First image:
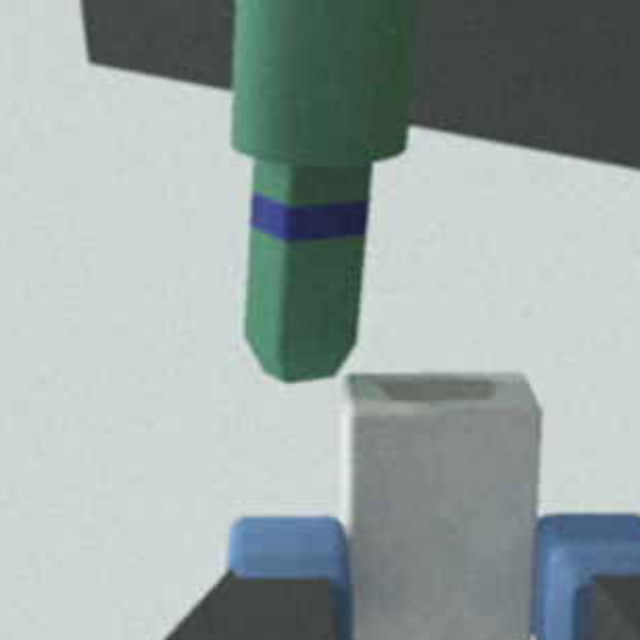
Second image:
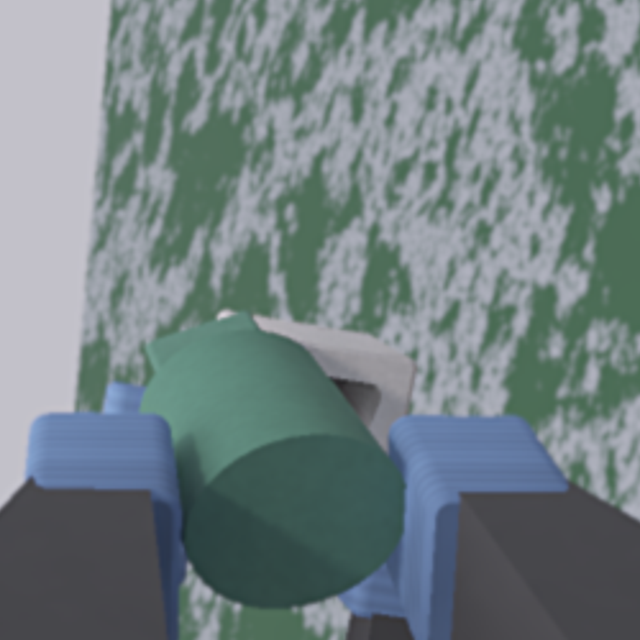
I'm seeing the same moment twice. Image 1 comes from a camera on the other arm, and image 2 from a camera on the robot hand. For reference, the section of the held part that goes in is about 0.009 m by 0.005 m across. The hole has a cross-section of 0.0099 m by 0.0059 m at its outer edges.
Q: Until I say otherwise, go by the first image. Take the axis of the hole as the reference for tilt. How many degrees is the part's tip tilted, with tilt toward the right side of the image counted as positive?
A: -4°

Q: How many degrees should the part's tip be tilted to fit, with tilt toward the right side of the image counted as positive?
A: 4°

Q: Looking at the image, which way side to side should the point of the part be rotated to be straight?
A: Right

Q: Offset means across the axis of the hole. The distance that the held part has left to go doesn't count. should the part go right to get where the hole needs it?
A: yes

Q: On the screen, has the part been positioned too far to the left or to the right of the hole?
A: It has been positioned too far to the left.

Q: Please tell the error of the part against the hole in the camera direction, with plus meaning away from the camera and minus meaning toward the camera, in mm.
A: +3.1 mm

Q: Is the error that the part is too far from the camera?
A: Yes

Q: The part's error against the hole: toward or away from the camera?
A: Away

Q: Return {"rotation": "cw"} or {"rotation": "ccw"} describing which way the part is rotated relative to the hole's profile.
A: {"rotation": "ccw"}

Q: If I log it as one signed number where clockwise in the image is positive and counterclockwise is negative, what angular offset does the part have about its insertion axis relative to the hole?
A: -28°

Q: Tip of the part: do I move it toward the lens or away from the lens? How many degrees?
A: Toward the lens, 7°

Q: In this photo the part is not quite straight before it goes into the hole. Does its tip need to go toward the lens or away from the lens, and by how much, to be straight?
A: Toward the lens, 7°

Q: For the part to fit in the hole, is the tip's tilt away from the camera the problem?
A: Yes
